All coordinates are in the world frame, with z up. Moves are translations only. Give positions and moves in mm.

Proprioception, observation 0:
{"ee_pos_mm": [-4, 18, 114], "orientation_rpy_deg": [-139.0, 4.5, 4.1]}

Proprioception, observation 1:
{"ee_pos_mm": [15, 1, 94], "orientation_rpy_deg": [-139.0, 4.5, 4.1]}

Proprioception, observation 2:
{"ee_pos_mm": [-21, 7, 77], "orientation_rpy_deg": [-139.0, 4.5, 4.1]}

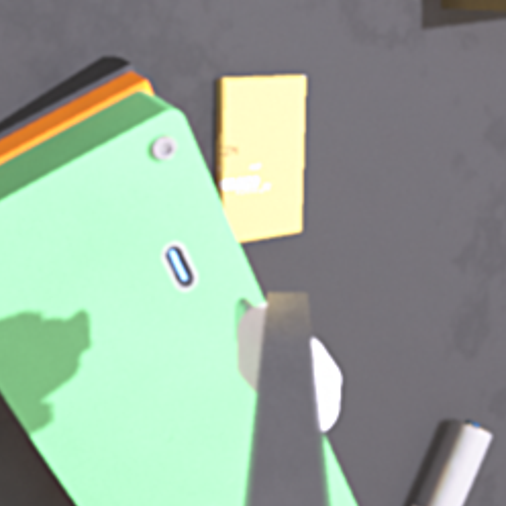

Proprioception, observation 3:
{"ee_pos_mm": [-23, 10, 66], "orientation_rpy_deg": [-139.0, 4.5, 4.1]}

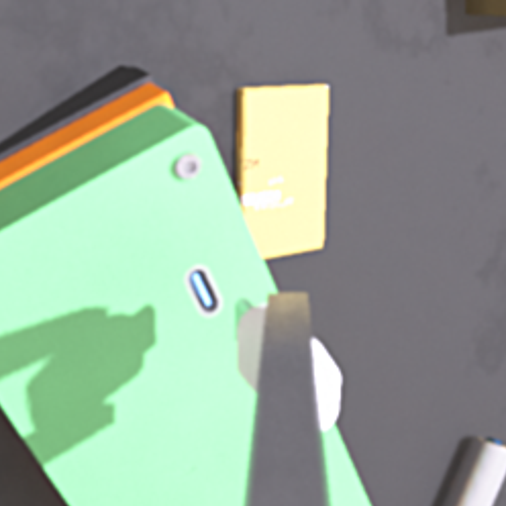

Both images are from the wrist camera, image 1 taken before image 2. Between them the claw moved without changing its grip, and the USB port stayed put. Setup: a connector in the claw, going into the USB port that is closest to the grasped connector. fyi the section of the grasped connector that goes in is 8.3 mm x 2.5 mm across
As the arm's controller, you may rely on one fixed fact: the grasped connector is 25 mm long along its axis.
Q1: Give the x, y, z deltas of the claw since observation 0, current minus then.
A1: [-19, -8, -48]

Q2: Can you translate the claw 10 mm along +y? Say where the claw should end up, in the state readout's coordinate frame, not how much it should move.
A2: [-23, 20, 66]
